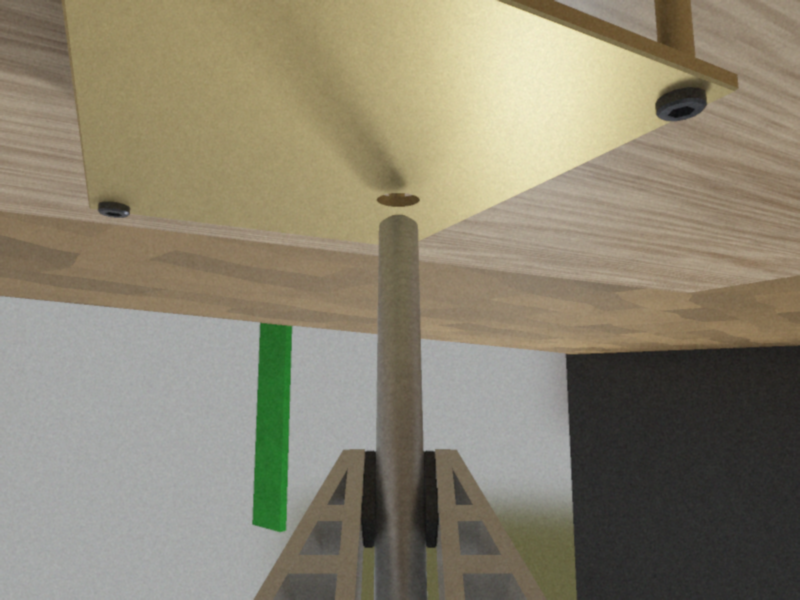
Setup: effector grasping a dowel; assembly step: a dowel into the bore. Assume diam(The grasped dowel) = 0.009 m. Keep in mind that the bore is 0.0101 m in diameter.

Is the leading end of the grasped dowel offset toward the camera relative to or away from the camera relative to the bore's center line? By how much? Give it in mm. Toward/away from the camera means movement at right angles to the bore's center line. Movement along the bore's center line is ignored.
0 mm
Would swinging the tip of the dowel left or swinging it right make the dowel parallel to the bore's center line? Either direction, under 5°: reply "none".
none
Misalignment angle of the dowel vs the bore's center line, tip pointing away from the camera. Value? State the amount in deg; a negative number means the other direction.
18
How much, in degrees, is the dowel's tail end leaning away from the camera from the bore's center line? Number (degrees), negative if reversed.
-18
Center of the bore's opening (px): x=398, y=200
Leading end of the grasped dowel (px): x=398, y=222
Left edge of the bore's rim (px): x=376, y=200
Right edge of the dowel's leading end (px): x=411, y=222
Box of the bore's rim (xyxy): [376, 192, 419, 207]
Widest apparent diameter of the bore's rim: 43 px
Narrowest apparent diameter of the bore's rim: 14 px
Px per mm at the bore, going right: 4.3
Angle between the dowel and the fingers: 25°
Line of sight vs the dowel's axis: 55°
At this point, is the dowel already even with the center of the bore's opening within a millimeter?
No
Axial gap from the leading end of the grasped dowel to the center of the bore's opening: 5 mm
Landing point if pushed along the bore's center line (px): x=398, y=200
